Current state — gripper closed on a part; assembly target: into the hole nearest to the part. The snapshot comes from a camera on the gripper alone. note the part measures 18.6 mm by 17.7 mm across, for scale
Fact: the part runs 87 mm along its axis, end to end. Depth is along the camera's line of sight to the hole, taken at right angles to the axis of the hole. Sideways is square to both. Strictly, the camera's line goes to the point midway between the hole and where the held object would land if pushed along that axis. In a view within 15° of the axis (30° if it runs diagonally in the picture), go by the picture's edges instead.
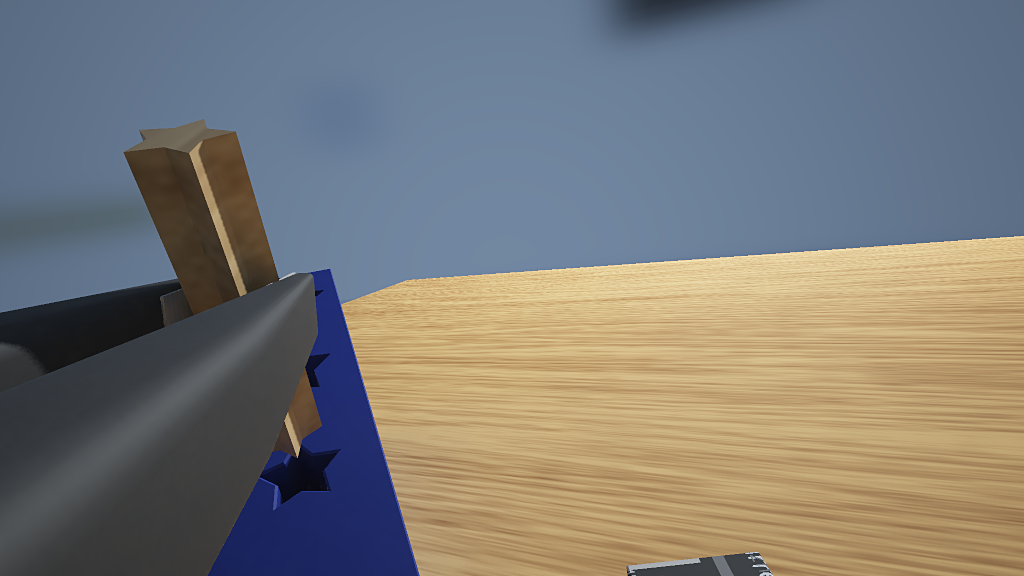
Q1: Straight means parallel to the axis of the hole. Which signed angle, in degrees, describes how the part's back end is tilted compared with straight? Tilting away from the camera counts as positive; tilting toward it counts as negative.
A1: -6°

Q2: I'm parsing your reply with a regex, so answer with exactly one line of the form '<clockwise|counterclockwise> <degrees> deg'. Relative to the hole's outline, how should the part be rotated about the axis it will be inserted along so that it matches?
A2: counterclockwise 23 deg

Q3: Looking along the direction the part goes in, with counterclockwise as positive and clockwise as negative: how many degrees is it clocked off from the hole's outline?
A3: -23°

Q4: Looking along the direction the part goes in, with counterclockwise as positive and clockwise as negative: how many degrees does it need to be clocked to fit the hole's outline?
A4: 23°

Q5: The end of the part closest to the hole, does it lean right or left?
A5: It leans right.

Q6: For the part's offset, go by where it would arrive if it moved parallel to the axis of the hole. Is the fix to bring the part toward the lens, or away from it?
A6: Away from the lens, 1.7 mm.

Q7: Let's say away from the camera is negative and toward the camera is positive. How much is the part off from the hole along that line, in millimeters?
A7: +1.7 mm

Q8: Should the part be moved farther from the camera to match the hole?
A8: Yes
